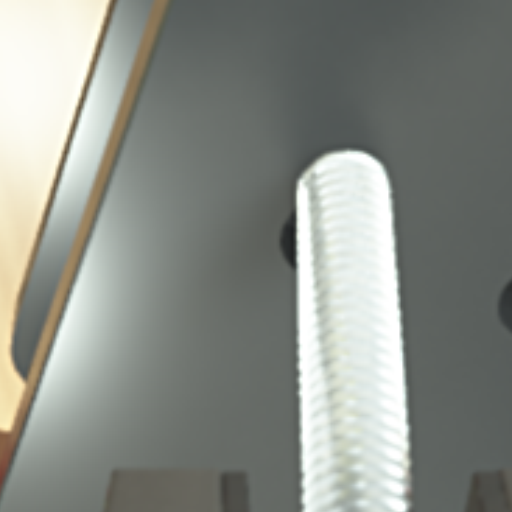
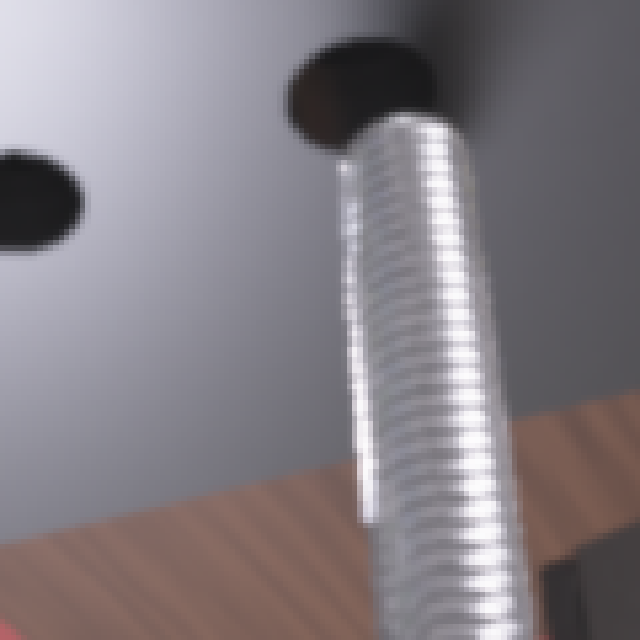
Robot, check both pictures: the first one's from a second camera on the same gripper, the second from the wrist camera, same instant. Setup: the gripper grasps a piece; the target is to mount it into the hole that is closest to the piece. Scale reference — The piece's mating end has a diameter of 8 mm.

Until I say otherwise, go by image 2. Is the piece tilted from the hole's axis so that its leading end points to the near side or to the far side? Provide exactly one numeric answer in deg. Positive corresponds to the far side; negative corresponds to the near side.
5.8
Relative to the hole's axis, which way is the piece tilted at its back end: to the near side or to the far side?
near side
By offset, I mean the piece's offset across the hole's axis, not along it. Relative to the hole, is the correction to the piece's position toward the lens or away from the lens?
Toward the lens
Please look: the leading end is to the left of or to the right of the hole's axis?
right
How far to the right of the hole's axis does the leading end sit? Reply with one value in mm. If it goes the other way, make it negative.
2
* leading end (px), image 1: (343, 186)
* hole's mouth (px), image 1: (329, 238)
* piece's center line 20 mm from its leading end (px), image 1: (350, 339)
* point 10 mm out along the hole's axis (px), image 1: (338, 303)
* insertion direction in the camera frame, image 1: [0.00, -0.72, 0.69]
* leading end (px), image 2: (403, 164)
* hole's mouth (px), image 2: (360, 97)
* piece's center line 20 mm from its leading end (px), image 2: (428, 392)
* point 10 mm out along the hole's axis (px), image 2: (369, 219)
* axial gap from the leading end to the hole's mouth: 1 mm
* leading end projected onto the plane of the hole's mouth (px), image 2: (402, 158)
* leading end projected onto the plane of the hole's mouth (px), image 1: (343, 183)
